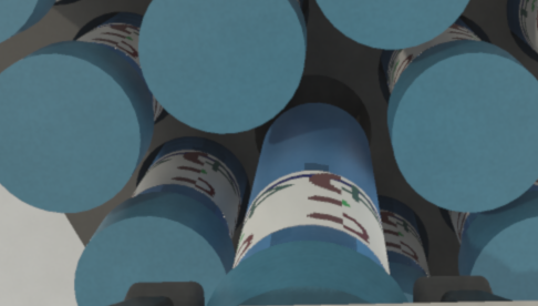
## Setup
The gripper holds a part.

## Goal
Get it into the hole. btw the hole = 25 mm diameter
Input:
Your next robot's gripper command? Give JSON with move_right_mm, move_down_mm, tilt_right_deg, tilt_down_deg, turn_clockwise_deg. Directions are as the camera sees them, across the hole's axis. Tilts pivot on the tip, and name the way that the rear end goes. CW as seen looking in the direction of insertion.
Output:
{"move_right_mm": -0.8, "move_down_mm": -0.5, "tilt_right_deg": 0, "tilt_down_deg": 0, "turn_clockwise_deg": 0}
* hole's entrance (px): (313, 133)
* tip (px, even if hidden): (316, 155)
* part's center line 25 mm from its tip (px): (314, 189)
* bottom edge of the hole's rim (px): (313, 189)
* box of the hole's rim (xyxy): [255, 74, 371, 189]
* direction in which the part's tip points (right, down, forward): [0.00, -0.33, 0.94]
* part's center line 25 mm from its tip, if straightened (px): (314, 189)
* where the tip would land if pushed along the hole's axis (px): (316, 135)
